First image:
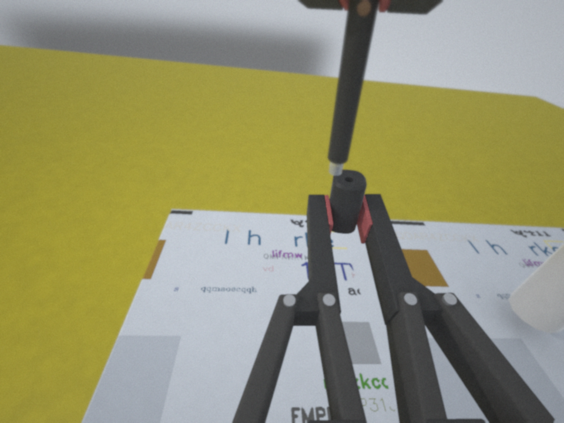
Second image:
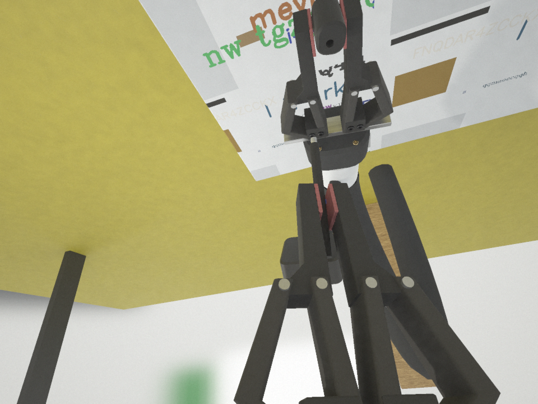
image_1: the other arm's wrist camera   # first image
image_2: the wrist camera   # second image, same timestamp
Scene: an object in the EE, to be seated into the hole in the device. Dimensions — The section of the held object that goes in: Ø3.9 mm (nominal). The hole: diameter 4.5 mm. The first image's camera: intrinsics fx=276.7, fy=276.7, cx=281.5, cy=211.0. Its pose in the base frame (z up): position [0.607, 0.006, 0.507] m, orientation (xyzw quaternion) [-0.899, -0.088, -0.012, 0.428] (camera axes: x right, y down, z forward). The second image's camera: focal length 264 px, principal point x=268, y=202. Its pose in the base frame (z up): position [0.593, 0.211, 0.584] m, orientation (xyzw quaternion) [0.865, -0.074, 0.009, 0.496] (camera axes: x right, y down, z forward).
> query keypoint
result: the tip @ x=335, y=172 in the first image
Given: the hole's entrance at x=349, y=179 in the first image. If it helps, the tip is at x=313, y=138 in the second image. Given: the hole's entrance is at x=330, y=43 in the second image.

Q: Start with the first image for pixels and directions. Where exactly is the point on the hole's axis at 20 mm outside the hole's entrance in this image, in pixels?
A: x=357, y=141

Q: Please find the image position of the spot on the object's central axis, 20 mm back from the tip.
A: x=346, y=107

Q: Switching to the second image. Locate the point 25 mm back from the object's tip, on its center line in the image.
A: x=317, y=172

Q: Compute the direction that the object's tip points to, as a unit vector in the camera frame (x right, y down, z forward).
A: [-0.02, -0.91, 0.41]

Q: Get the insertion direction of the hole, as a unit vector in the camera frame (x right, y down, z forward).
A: [-0.02, -0.87, 0.50]

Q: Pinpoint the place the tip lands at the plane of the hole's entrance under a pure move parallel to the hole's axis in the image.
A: x=309, y=107

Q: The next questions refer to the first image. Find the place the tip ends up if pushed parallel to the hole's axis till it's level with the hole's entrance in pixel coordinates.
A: x=324, y=239

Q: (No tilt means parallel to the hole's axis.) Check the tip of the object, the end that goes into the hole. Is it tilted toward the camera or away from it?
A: Away from it

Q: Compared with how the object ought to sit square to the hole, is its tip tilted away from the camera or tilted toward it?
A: Away from the camera

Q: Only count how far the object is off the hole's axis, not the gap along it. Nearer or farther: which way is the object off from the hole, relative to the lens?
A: Nearer

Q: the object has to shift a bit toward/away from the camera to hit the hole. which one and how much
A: away, 44.2 mm

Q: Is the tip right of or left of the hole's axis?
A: Left
